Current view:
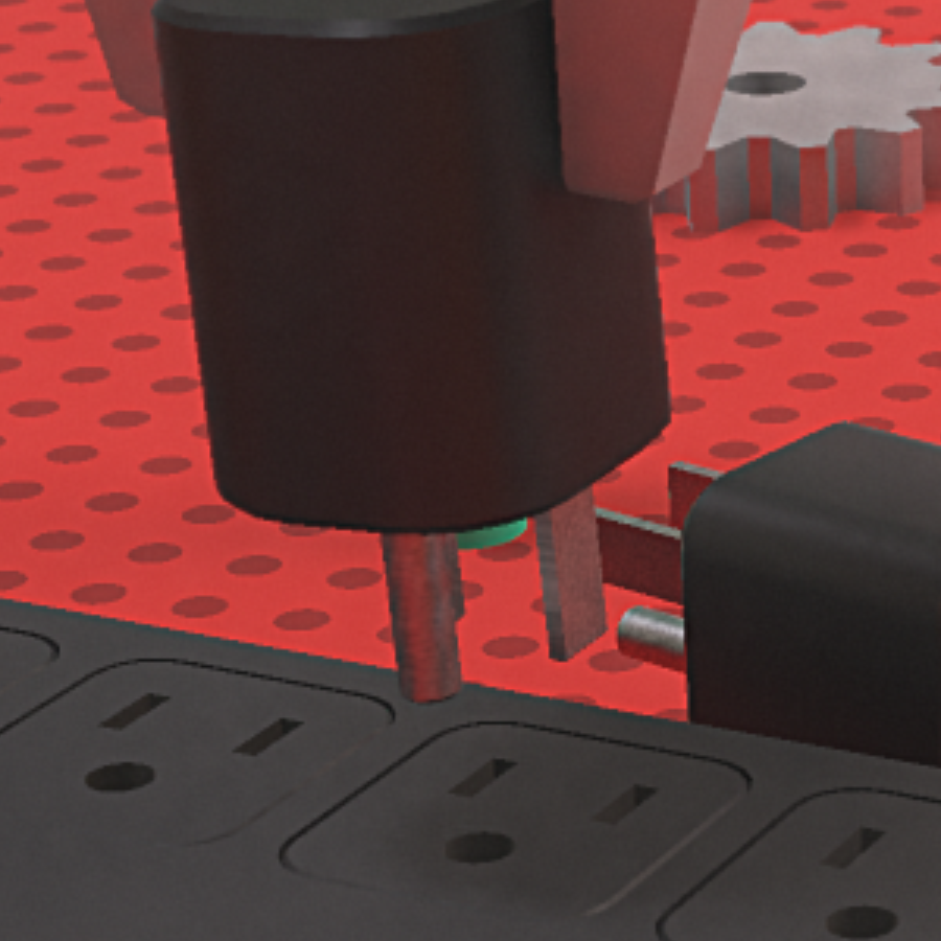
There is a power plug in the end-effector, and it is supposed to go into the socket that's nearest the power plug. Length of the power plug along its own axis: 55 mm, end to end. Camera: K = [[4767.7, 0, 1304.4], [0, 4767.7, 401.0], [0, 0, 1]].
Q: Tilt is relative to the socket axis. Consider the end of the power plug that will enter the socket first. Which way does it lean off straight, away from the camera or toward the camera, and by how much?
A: Toward the camera, 2°
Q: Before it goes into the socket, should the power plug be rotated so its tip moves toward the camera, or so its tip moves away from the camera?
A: It should be rotated so its tip moves away from the camera.
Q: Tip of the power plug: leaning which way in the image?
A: Right
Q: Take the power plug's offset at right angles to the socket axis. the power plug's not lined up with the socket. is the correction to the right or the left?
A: to the right
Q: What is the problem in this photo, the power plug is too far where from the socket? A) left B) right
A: A
